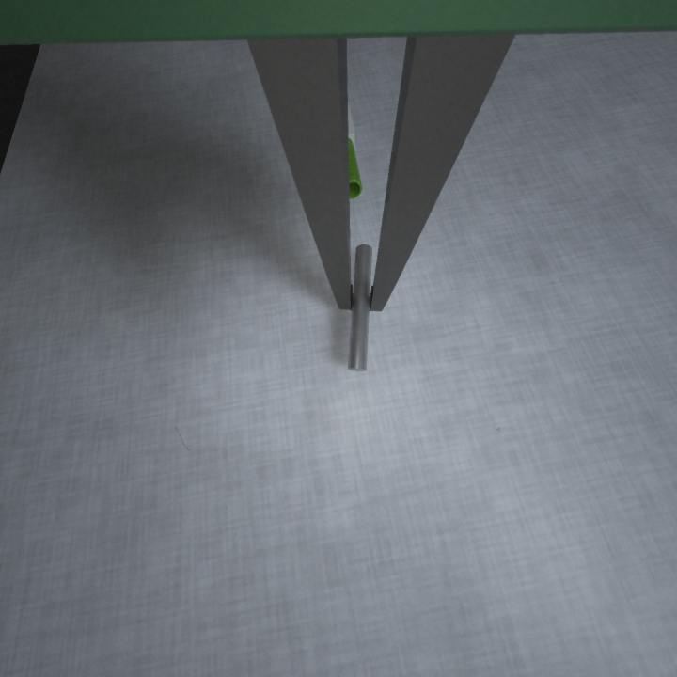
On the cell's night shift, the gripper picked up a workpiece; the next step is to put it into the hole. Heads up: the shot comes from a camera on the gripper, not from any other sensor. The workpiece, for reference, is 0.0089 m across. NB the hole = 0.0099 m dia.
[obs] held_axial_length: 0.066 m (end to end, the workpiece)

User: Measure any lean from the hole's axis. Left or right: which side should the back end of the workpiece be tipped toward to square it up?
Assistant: Right

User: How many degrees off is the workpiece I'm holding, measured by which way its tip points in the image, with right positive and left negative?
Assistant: 12.4°
